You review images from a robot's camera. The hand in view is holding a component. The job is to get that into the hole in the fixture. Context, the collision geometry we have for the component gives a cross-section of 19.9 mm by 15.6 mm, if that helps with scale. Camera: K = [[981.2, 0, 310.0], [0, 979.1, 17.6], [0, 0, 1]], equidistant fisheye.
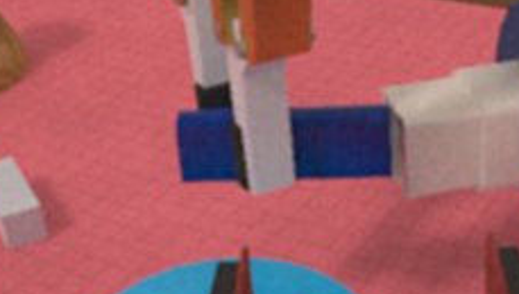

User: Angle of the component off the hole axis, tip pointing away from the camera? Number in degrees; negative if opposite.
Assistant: -11
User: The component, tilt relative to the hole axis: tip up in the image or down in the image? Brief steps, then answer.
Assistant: Tip at (390, 140)
50 mm back along its center line: (204, 145)
If it were straight, that would be at (204, 169)
The difference has a component of 23.4 px up in the image
At about 3.77 px/mm, that's 23.4 / 3.77 = 6.2 mm
Its tail end leans asin(6.2 / 50) = 7° that way, so its tip points down in the image
=> down
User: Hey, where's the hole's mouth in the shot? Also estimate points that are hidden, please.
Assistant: (393, 142)
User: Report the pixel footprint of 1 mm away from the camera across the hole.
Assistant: 0.8
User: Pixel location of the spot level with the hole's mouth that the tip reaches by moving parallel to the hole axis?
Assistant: (405, 137)
